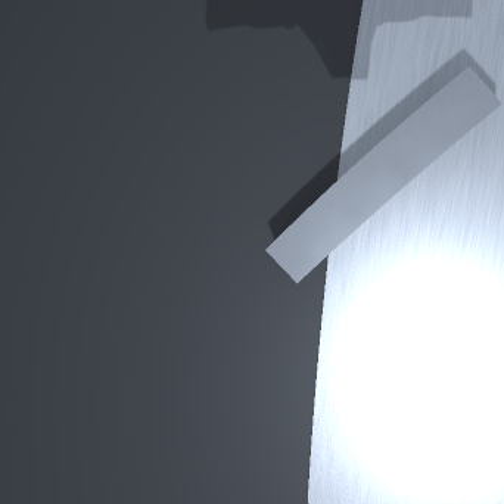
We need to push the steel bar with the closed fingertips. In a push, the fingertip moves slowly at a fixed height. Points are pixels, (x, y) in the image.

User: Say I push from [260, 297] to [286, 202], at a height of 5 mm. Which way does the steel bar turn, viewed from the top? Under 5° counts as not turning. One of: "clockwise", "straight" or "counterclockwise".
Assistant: clockwise
